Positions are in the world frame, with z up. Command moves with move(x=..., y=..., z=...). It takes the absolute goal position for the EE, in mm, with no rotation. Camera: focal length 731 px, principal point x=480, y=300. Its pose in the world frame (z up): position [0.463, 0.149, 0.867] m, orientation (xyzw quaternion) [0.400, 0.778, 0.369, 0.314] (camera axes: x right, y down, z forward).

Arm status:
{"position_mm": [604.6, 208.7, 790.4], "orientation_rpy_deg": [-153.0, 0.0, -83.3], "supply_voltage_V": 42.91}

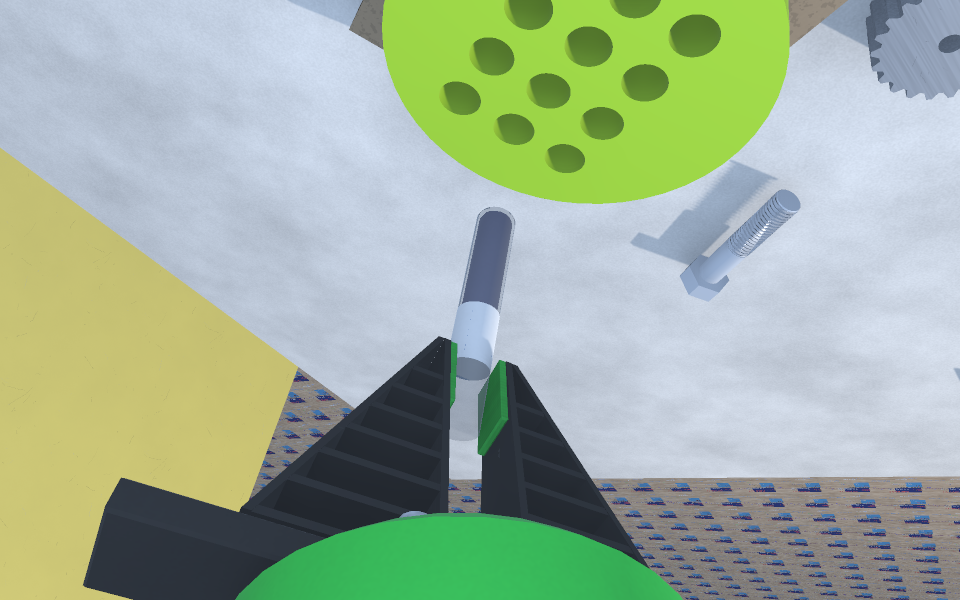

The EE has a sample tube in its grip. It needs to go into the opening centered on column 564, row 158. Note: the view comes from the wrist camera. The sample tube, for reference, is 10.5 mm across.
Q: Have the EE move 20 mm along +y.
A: move(x=604.6, y=228.7, z=790.4)
